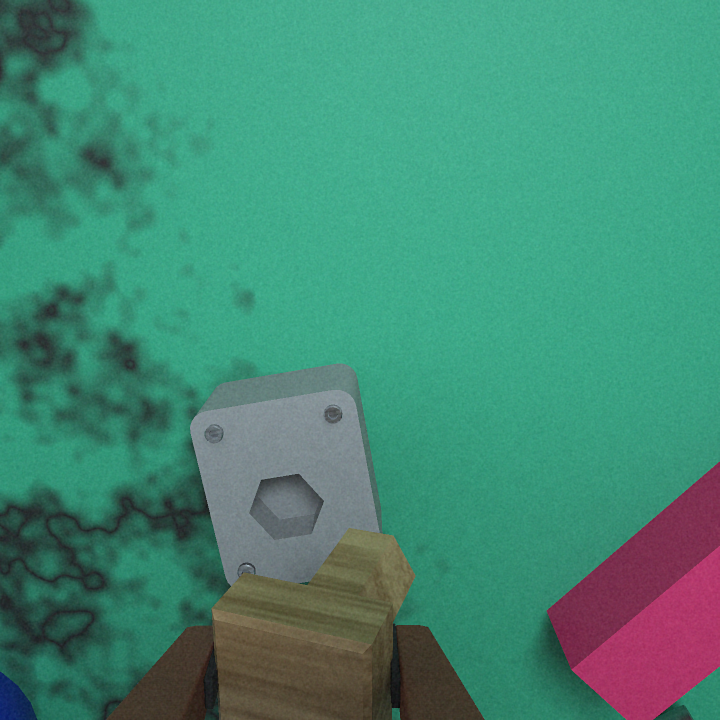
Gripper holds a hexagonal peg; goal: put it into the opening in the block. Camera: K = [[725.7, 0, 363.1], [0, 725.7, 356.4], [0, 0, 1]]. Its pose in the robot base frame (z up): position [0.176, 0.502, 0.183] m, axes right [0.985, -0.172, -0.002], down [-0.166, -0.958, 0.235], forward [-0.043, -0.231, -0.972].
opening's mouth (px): [286, 507]
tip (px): [371, 567]
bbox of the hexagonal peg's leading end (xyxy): [330, 528, 412, 605]
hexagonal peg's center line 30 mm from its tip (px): [309, 669]
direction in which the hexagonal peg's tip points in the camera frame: [0.33, -0.26, 0.91]
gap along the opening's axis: 32 mm
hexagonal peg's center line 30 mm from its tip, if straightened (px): [372, 669]
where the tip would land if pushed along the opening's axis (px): [370, 496]

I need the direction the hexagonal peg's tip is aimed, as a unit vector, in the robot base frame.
[0.33, -0.02, -0.94]

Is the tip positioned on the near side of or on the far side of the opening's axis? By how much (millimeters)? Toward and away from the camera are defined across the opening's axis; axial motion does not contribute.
near side, 5 mm

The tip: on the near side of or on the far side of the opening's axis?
near side

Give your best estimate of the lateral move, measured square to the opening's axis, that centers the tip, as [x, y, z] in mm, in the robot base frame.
[-19.9, 0.8, 0.0]

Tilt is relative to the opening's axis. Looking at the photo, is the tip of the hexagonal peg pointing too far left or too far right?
It's pointing too far right.

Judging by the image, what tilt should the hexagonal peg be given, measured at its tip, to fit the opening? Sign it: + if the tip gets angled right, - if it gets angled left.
-19°

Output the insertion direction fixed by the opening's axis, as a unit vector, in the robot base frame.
[0.00, 0.00, -1.00]

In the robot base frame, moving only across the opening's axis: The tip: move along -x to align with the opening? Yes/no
yes

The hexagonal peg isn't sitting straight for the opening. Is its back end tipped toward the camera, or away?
Away

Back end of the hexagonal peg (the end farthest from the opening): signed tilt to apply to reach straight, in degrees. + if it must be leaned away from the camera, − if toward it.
-5°

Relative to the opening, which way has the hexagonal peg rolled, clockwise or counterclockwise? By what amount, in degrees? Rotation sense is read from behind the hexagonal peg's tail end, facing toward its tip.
clockwise, 10°
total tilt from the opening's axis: 19°
